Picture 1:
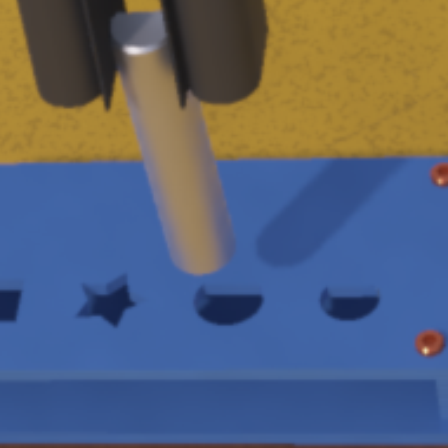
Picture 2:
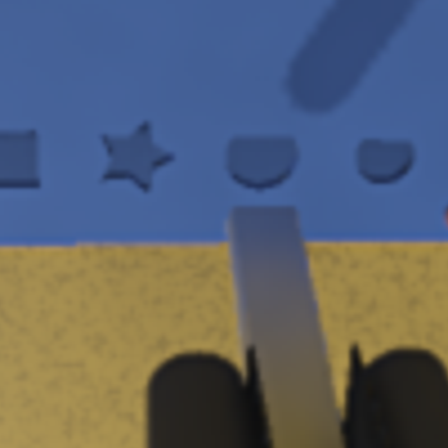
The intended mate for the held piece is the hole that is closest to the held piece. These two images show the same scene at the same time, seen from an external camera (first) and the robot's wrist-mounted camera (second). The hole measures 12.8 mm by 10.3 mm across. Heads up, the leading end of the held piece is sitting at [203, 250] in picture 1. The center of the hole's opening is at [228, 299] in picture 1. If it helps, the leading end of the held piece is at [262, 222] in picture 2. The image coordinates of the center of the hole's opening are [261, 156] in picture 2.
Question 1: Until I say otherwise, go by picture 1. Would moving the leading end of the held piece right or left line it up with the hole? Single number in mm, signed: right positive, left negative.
+3
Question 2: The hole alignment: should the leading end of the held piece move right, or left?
right
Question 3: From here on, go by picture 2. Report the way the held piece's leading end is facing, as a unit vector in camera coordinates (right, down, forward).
[0.02, -0.59, 0.81]
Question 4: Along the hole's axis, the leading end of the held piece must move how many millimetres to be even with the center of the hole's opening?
17 mm
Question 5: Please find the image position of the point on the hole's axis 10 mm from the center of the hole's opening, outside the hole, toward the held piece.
[269, 180]
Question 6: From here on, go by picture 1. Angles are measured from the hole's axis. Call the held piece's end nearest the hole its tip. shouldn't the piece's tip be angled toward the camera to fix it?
yes
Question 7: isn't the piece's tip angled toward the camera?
no
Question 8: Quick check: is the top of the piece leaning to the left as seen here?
Yes.
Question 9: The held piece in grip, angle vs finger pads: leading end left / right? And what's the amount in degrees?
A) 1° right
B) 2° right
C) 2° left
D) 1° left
B
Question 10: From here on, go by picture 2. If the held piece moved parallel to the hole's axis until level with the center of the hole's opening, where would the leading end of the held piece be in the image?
[250, 178]
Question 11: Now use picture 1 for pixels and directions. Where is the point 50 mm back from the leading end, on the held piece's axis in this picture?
[152, 62]
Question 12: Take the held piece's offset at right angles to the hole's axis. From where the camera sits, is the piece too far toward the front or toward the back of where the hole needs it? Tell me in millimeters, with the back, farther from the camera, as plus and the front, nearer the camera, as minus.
-4 mm
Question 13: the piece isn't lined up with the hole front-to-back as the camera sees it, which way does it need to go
back, away from the camera
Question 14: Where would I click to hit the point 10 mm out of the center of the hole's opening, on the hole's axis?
[221, 261]
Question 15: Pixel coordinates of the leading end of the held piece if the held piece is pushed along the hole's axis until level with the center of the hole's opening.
[216, 316]
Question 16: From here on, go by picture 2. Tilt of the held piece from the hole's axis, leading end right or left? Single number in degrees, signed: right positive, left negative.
+3
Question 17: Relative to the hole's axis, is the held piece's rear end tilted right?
no
